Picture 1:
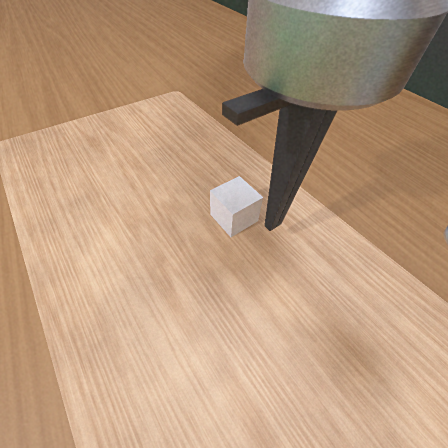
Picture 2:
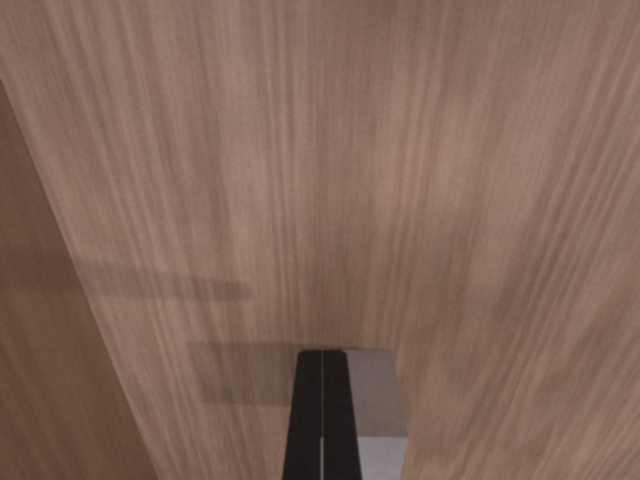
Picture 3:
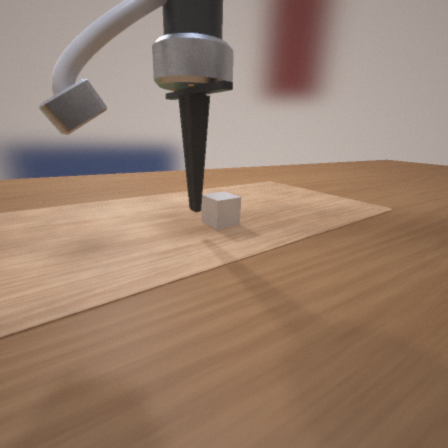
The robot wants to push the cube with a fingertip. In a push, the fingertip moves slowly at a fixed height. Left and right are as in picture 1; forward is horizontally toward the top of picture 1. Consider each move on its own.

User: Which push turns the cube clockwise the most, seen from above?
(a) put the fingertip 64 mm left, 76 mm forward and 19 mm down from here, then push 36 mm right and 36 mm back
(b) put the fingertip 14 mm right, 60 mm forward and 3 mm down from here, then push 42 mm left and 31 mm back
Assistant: (a)

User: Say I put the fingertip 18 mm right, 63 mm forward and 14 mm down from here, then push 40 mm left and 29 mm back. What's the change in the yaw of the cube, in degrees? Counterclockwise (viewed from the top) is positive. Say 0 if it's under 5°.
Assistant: 0

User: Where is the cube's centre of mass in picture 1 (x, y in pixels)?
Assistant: (235, 206)
